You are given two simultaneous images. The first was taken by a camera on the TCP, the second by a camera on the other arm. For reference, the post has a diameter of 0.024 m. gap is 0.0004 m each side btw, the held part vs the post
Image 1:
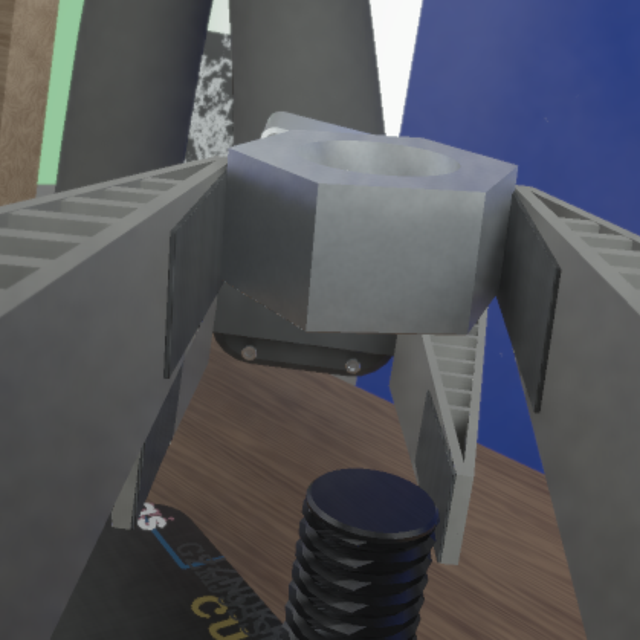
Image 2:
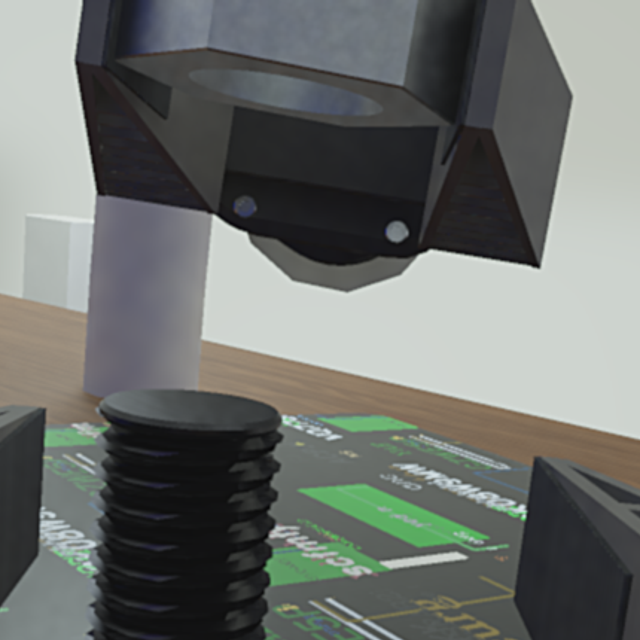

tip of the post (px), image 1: x=373, y=498

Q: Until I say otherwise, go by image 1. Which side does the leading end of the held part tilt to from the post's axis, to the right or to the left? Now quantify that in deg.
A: 4° right

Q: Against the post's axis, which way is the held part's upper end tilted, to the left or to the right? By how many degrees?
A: 4° left
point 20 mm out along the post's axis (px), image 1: x=392, y=388

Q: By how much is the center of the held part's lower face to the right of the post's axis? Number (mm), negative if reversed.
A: -7

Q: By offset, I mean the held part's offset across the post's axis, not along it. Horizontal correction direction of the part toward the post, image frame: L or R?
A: R
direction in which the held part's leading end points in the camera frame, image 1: [-0.10, 0.97, 0.22]

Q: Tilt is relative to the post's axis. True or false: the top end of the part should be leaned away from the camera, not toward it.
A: True

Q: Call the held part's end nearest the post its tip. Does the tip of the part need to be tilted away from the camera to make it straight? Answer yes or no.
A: no
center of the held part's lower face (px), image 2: x=286, y=93
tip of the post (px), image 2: x=192, y=405
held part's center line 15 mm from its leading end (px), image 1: x=374, y=191
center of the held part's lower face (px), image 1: x=365, y=285
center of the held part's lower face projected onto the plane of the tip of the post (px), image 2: x=261, y=398
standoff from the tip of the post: 39 mm
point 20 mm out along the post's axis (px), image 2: x=203, y=245

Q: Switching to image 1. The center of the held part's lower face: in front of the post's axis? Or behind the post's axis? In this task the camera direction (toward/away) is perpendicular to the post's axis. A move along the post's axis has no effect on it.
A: in front

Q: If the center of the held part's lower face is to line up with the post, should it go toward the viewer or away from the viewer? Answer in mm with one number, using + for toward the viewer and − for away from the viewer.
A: -10
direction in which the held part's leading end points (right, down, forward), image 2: [-0.16, 0.98, 0.12]
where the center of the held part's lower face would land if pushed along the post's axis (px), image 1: x=325, y=519
